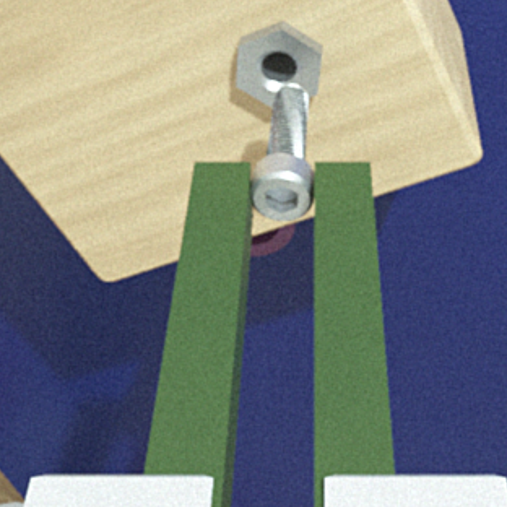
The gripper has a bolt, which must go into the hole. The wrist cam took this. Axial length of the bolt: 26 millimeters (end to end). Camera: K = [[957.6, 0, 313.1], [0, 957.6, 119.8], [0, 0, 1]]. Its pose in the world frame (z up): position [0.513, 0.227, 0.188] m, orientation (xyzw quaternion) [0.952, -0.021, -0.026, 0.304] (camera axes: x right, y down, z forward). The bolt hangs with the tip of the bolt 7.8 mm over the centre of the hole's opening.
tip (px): (291, 98)
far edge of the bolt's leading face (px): (289, 112)

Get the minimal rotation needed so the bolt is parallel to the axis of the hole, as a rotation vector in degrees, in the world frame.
[0, 0, 0]

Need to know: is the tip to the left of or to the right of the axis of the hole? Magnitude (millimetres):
2.7 mm right

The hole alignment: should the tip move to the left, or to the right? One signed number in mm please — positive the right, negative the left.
-2.7

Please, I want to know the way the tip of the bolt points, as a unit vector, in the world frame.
[0.00, 0.00, -1.00]

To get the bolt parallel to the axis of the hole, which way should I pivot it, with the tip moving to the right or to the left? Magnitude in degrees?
0.0 degrees
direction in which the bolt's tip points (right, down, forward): [0.04, -0.58, 0.81]

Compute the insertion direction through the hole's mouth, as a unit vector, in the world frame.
[0.00, 0.00, -1.00]
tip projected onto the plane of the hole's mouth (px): (294, 72)
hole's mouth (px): (278, 70)
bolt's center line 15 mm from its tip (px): (286, 153)

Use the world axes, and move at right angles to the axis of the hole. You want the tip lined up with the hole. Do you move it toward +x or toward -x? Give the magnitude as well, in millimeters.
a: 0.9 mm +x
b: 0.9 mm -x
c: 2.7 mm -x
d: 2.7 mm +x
c
